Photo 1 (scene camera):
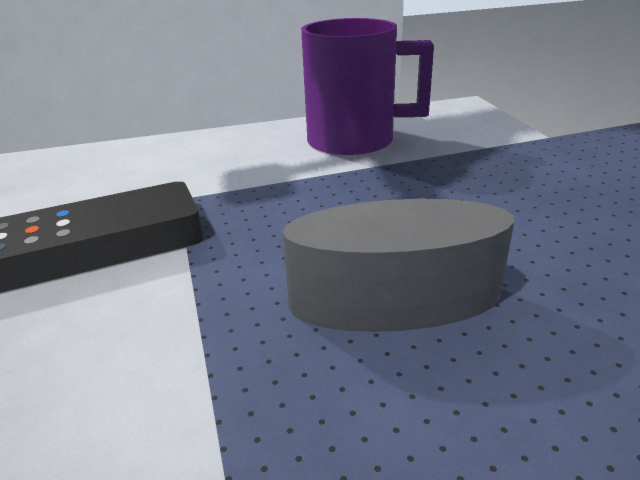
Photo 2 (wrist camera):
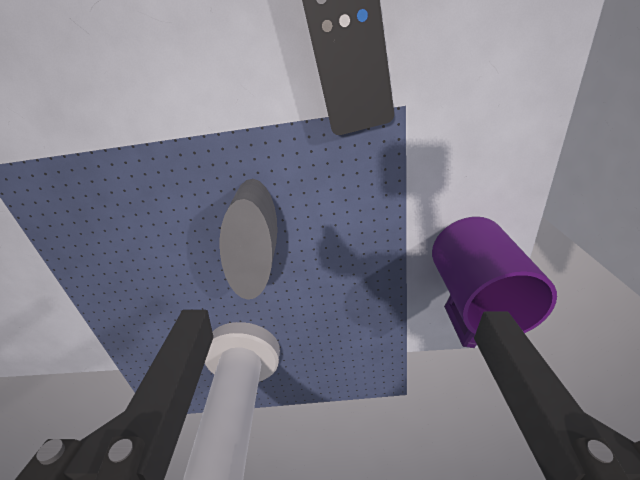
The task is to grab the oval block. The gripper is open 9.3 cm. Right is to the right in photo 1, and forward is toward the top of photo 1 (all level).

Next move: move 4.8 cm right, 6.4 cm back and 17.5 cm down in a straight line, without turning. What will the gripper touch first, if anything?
Nothing
